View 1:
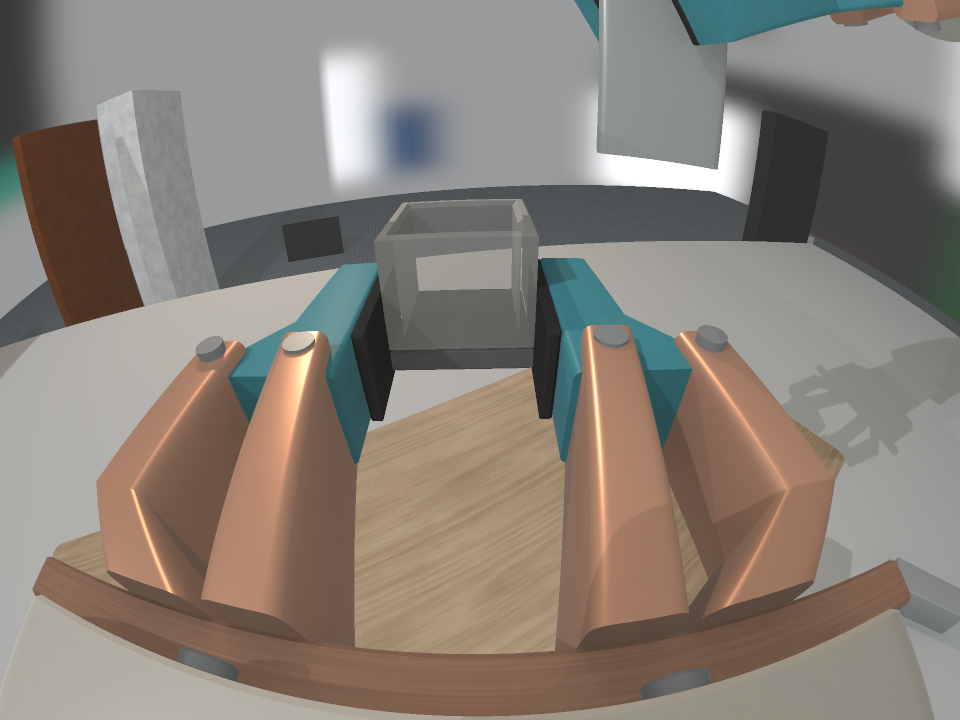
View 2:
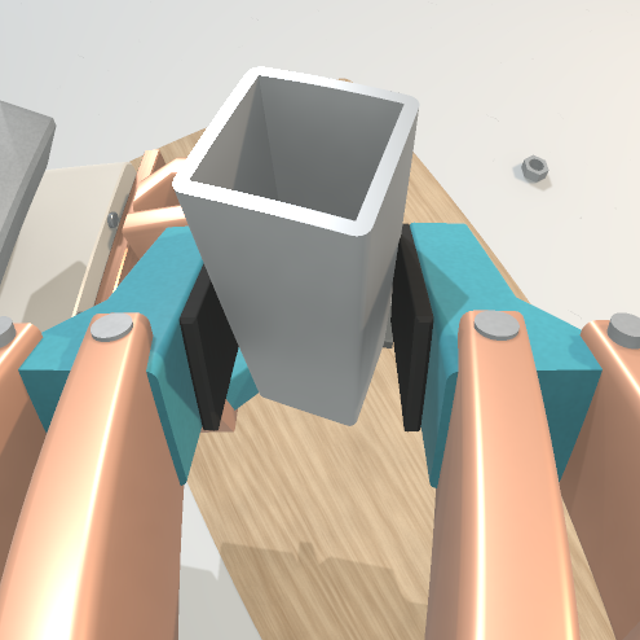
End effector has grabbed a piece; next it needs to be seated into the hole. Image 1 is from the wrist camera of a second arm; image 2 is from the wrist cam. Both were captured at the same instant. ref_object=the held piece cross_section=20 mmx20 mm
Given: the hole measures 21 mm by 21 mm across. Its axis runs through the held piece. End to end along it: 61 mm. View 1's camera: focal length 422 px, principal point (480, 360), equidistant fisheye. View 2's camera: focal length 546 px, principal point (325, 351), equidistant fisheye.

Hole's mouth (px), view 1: (459, 214)

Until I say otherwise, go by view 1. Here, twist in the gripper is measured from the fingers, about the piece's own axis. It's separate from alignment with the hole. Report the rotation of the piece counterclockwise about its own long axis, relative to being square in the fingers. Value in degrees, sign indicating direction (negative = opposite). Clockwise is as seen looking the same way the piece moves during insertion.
-19
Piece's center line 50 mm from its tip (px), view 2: (307, 202)
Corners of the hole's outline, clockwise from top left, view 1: (411, 204), (512, 201), (521, 229), (392, 233)

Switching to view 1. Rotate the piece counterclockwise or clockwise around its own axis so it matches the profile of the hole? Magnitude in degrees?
Counterclockwise, 15 degrees

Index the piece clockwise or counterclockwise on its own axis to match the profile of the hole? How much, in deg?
Counterclockwise, 15 degrees
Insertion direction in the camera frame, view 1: [0.02, 0.83, 0.56]
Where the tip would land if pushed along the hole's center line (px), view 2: (324, 387)
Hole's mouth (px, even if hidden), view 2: (348, 254)
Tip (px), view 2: (322, 365)
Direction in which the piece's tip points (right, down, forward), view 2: [0.03, 0.40, 0.92]

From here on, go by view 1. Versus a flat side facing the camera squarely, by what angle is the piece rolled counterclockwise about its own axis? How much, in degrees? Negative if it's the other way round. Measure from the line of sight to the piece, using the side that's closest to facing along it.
8

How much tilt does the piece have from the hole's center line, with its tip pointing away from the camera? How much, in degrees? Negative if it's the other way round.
0
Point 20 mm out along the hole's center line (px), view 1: (454, 106)
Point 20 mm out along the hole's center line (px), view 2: (349, 203)
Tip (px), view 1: (651, 154)
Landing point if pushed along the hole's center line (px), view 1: (644, 221)

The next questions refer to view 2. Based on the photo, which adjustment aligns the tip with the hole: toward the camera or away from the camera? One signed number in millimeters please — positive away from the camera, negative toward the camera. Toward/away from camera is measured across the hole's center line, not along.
34
